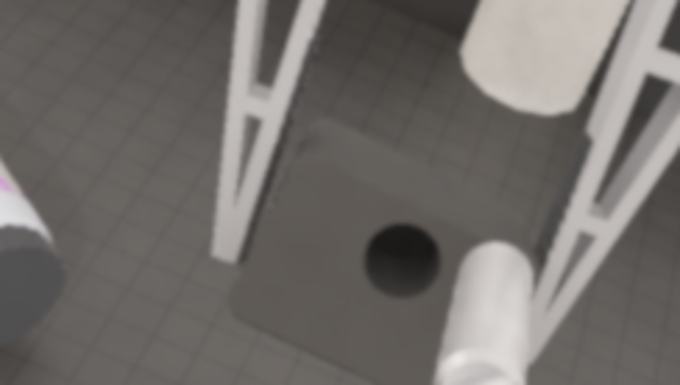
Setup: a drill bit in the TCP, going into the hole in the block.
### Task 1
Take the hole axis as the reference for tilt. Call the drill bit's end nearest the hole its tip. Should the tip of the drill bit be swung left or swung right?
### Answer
It should be swung left.

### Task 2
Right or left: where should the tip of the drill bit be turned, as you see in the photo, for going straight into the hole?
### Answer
left

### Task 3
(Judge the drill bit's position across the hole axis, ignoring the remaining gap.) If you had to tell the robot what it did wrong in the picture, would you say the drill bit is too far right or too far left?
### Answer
I'd say it's too far right.

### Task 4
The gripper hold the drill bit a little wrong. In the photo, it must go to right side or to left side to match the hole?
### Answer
Left side

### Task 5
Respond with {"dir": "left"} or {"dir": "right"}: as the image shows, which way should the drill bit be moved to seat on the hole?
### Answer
{"dir": "left"}

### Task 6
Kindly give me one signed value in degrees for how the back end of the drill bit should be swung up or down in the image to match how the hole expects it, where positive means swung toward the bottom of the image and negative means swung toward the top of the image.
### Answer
-3°

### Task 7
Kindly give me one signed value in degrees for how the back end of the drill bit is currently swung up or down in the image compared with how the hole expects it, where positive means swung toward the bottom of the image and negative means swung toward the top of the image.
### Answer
+3°
